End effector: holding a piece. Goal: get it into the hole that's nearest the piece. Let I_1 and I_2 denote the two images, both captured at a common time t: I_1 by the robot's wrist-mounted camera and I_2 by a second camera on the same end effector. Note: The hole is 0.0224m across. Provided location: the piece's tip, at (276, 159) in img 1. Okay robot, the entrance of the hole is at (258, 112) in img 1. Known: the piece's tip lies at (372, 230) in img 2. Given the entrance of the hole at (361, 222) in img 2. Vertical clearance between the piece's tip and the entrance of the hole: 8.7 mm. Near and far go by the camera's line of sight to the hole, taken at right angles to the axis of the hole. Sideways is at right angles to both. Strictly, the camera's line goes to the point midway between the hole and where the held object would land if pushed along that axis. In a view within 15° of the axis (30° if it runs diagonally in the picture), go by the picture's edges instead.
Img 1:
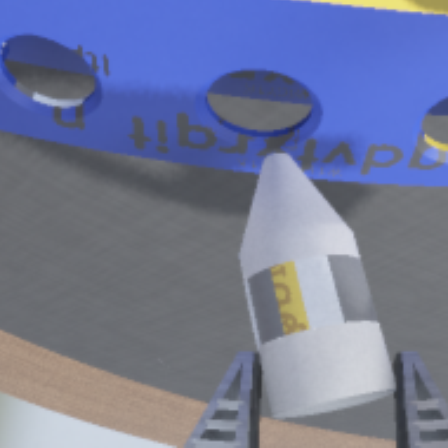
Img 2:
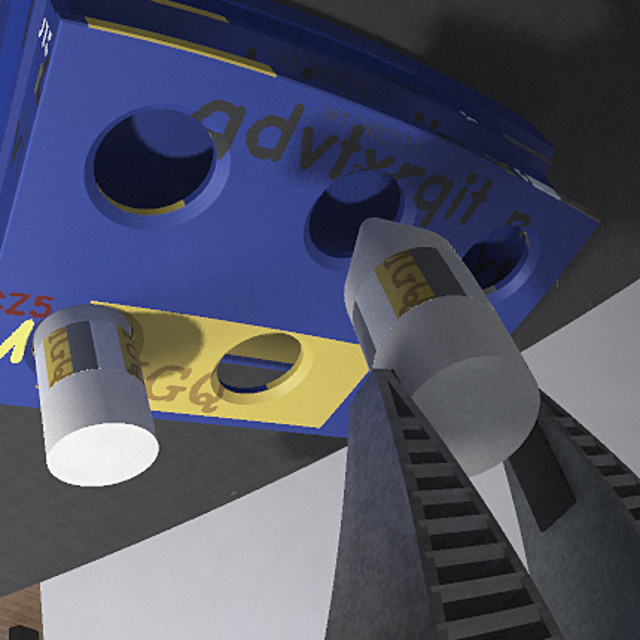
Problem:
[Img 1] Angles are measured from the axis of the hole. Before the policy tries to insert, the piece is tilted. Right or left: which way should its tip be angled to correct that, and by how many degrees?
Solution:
Right, 14.0 degrees
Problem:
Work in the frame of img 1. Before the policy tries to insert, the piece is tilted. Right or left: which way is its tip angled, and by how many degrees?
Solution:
Left, 14.0 degrees
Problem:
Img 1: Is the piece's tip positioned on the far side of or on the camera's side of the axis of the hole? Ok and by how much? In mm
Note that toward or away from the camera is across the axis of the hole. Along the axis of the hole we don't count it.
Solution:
far side, 4.1 mm
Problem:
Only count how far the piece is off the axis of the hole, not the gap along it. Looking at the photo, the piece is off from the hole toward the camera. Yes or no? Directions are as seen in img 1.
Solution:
No
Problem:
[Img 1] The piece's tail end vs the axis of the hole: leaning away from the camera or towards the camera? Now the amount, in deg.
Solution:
away, 7.6 degrees
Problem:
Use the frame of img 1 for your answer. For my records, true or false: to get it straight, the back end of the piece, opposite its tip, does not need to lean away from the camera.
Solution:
True
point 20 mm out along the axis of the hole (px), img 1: (250, 193)
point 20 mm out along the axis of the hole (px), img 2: (405, 292)
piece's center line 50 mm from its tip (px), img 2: (467, 418)
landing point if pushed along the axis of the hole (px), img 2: (353, 201)
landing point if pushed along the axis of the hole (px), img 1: (278, 126)
